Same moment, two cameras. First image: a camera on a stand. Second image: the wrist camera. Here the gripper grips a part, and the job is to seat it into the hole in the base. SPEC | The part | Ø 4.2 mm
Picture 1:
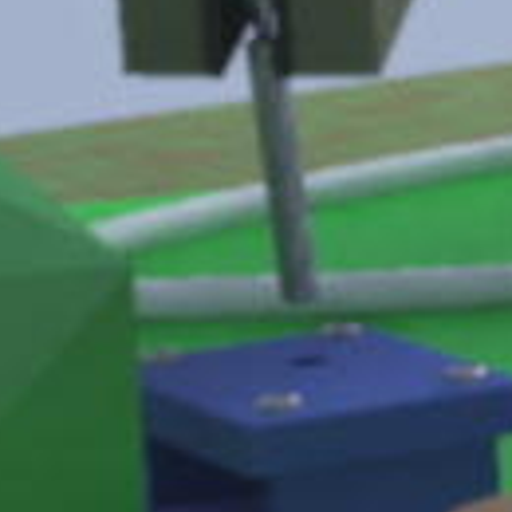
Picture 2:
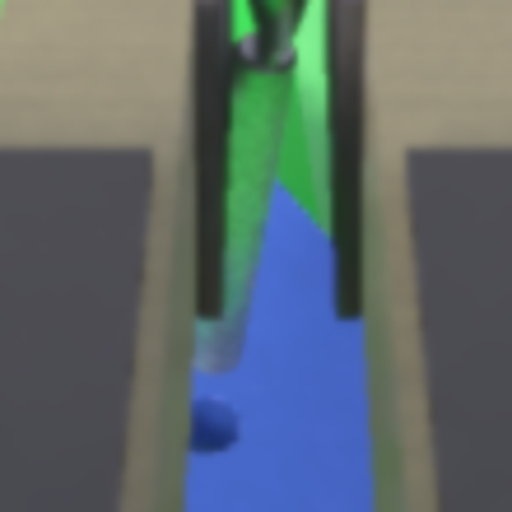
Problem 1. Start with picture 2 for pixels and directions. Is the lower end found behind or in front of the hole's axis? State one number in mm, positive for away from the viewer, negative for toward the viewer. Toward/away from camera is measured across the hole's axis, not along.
0
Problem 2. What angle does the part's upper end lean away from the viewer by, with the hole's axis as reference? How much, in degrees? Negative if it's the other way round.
+1
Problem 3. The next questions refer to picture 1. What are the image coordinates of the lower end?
[300, 299]
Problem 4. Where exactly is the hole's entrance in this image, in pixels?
[306, 361]
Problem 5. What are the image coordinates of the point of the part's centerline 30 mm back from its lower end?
[262, 32]
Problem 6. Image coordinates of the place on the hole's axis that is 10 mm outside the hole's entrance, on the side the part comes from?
[302, 272]
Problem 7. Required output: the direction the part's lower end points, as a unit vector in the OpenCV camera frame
[0.13, 0.99, 0.06]
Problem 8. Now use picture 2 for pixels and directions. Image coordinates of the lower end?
[212, 355]
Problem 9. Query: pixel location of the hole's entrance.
[206, 424]
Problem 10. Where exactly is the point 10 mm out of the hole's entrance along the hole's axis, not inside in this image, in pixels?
[210, 332]
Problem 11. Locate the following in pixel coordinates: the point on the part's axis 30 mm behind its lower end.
[268, 40]
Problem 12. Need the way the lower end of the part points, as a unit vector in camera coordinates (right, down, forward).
[-0.13, 0.80, 0.58]
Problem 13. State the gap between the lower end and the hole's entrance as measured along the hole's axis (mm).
7 mm
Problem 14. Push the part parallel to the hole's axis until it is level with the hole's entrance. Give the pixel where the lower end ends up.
[209, 419]
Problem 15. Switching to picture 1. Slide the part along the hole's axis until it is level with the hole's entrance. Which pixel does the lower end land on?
[303, 362]
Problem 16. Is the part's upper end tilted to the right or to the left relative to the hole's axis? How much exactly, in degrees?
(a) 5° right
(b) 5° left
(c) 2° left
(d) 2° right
b
